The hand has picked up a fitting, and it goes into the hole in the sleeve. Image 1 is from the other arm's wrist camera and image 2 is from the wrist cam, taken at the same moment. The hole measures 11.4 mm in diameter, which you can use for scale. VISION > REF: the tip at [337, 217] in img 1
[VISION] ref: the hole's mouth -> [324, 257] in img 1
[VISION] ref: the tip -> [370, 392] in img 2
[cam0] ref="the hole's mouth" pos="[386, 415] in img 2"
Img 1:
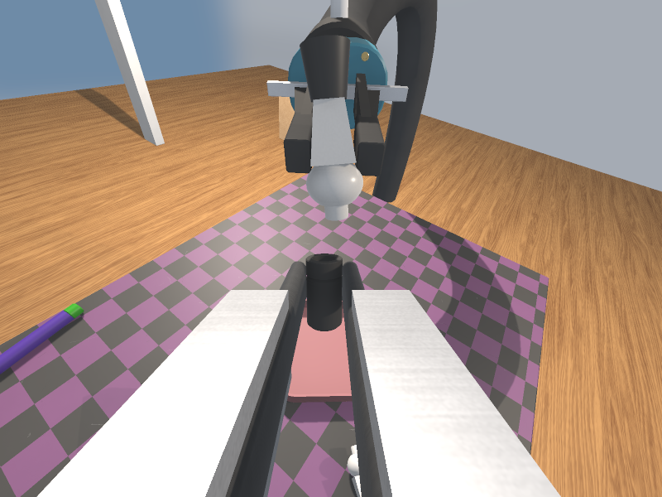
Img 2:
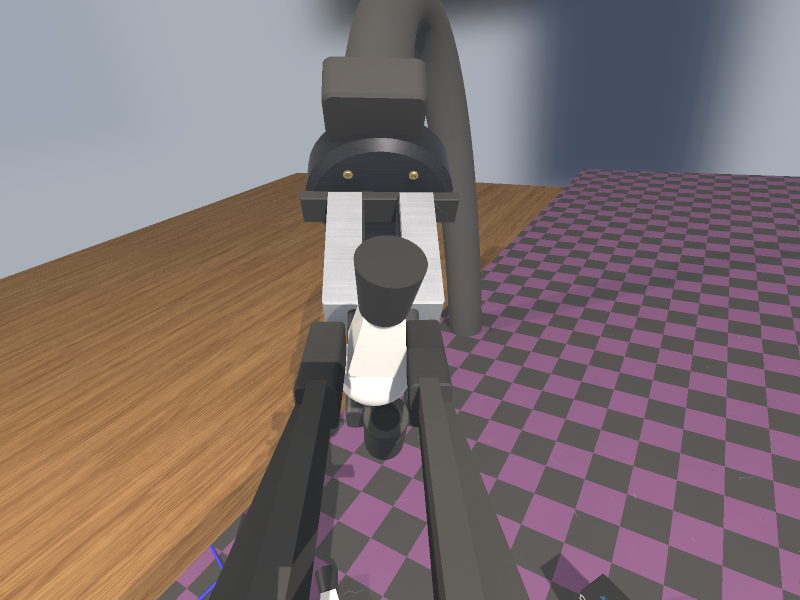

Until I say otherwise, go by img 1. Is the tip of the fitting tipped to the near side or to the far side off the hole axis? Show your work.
If it were straight, the fitting would be seen about 83° from end-on
It's seen about 74° from end-on
Its tail end leans 83 - 74 = 9° to the near side, so its tip points to the far side
=> Far side
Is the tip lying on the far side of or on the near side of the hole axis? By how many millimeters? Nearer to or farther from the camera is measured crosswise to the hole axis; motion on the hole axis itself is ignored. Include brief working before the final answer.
Img 1: tip at [337, 217], hole at [324, 257]
Img 2: tip at [370, 392], hole at [386, 415]
Let g be the gap along the axis, d the offset away from img 1's camera, and s the offset to the right in img 1
s ≈ 6.2 mm
In img 1 it looks 18.9 mm out along the axis: 0.96 g + 0.27 d - 0.01 s = 18.9
In img 2 it looks 7.7 mm out along the axis: 0.31 g - 0.94 d - 0.11 s = 7.7
Solving: g = 20.4 mm, d = -2.2 mm
=> 2.2 mm to the near side
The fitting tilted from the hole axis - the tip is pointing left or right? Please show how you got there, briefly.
Tip at [337, 217]
50 mm back along its center line: [328, 96]
If it were straight, that would be at [337, 99]
The difference has a component of 9.3 px left
At about 2.43 px/mm, that's 9.3 / 2.43 = 3.8 mm
Its tail end leans asin(3.8 / 50) = 4° that way, so its tip points right
=> Right
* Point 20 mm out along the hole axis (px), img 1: [323, 217]
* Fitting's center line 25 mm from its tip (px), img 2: [376, 353]
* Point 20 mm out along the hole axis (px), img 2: [387, 398]
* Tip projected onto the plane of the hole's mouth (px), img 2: [370, 410]
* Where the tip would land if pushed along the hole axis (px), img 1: [336, 259]
